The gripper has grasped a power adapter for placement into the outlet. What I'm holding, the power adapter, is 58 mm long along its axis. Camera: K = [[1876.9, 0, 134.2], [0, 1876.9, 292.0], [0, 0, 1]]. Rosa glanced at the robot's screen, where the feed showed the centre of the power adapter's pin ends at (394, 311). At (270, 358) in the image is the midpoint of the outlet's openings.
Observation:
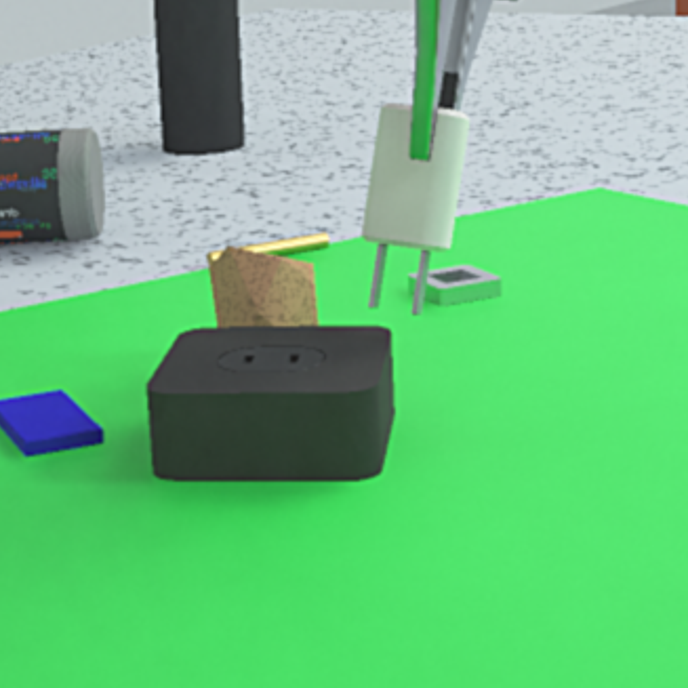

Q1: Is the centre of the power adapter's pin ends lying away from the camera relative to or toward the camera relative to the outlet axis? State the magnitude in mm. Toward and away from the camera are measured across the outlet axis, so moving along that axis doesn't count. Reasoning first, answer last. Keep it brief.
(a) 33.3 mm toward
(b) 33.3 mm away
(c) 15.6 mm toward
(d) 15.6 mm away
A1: Tip at (394, 311), outlet at (270, 358)
Gap along the axis ≈ 7.7 mm
Pushed straight in, it lands at (395, 337)
Its miss has a component of 15.8 px away from the camera
Scale that way ≈ 1.01 px/mm
Offset = 15.8 / 1.01 = 15.6 mm
So: d
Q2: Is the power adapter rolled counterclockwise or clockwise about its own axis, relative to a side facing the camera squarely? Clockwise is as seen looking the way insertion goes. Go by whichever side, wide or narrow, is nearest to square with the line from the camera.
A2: Clockwise
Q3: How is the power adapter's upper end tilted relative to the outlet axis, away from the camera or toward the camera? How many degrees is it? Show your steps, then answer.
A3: If it were straight, the power adapter would be seen about 74° from end-on
It's seen about 88° from end-on
Its upper end leans 88 - 74 = 14° away from the camera, so its tip points toward the camera
So: Away, 14 degrees
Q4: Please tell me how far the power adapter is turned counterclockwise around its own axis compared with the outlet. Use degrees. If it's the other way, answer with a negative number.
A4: -11
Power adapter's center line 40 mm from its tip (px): (416, 172)
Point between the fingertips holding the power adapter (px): (427, 162)
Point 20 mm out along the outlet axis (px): (266, 290)
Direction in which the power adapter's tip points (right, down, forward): [-0.15, 0.99, 0.05]
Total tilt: 17 degrees
